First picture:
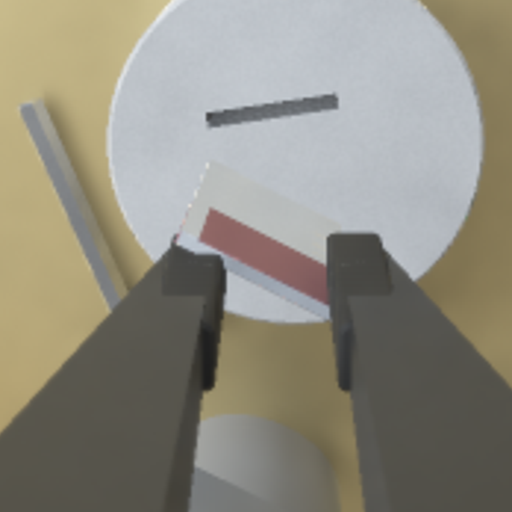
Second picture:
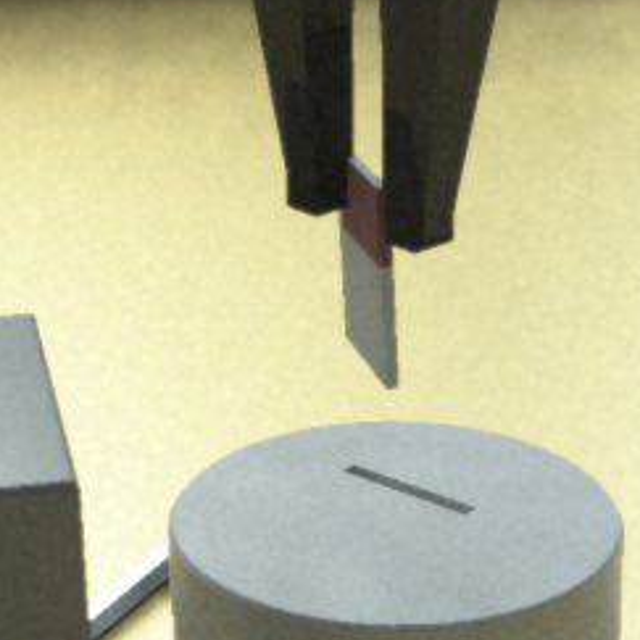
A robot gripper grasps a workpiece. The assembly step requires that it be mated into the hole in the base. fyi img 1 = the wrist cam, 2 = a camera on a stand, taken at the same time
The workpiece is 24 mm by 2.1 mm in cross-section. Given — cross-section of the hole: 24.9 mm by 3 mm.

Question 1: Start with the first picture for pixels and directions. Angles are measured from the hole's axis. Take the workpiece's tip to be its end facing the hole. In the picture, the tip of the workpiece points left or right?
right

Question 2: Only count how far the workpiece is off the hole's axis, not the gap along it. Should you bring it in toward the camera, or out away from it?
In toward the camera

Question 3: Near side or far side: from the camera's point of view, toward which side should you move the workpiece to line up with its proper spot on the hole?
Near side

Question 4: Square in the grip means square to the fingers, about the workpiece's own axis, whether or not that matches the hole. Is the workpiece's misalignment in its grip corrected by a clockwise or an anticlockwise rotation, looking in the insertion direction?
Anticlockwise

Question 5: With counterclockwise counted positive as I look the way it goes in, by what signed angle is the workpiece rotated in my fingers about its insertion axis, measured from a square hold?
-27.0°

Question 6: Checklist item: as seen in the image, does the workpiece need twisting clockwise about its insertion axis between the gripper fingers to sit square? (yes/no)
No

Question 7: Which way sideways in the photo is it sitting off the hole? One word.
right

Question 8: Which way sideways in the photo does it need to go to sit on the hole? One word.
left

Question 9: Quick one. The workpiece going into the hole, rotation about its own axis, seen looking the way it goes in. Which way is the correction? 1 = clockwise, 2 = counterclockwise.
2
